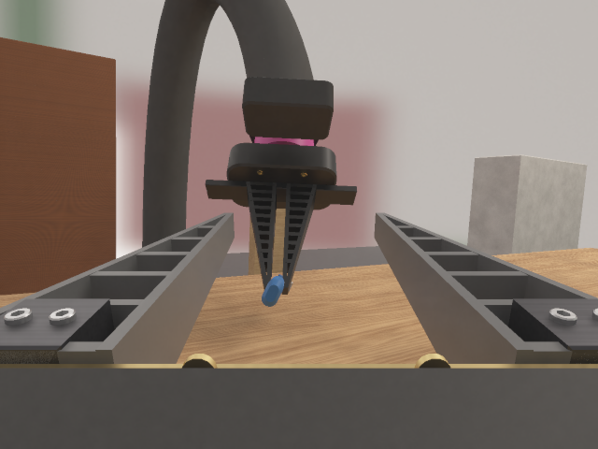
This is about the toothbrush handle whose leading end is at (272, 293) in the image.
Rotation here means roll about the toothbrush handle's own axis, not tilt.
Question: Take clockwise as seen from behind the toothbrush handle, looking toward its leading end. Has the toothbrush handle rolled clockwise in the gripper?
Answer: No
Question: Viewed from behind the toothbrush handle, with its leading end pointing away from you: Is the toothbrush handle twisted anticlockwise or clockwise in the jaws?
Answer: Anticlockwise
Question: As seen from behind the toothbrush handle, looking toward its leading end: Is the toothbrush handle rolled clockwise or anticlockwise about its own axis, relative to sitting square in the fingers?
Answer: Anticlockwise
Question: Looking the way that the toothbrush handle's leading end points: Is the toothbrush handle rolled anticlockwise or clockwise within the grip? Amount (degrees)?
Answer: 24° anticlockwise
